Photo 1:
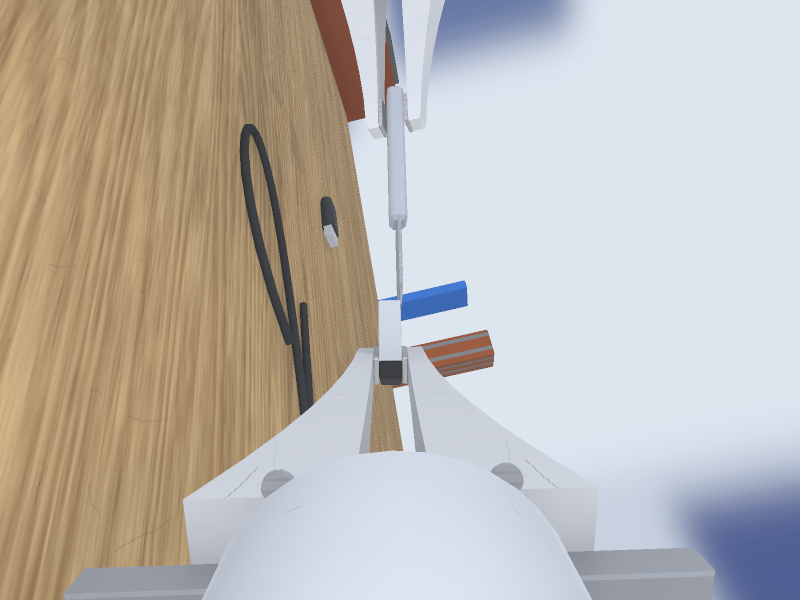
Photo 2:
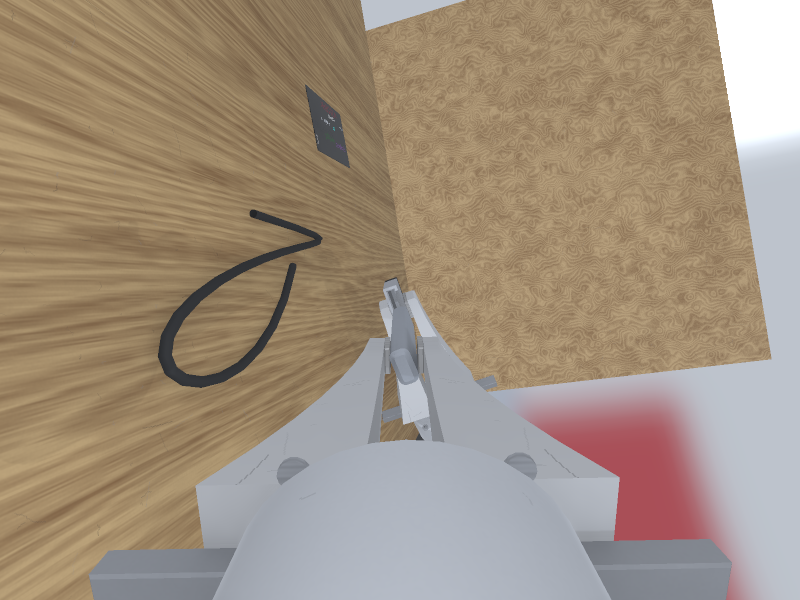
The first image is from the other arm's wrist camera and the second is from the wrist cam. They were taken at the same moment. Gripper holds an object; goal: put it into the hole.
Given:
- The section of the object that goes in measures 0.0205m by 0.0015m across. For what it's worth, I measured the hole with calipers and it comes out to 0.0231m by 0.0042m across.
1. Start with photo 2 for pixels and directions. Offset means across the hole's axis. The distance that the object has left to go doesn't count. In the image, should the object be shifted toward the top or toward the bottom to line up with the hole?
Toward the bottom
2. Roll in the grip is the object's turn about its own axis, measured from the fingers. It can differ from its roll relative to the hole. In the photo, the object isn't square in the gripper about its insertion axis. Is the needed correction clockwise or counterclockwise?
Clockwise
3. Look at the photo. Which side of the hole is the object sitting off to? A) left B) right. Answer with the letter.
B
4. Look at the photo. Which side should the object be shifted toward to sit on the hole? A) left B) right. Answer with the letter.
A
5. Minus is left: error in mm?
4 mm
